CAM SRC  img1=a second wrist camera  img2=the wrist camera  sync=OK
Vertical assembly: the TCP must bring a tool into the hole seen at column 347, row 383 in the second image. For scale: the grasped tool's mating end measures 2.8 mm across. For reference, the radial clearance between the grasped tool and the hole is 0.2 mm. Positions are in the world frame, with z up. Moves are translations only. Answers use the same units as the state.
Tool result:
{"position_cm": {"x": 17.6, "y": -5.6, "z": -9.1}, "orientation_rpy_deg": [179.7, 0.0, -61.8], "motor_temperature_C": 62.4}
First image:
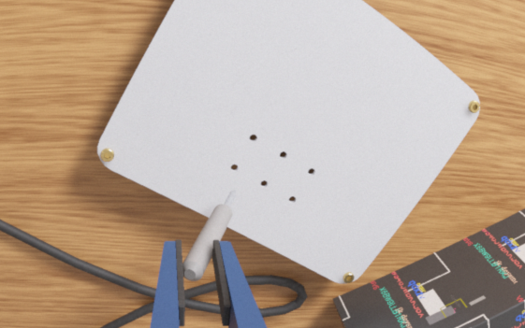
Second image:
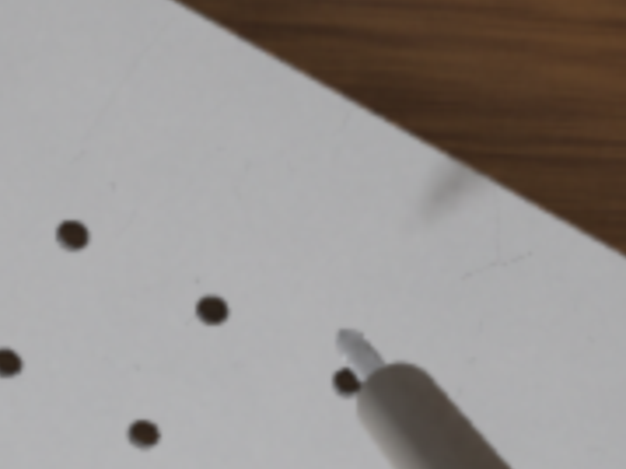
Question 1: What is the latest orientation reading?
[179.7, 0.0, -61.8]

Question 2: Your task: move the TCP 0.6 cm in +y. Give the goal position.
{"x": 17.6, "y": -5.0, "z": -9.1}
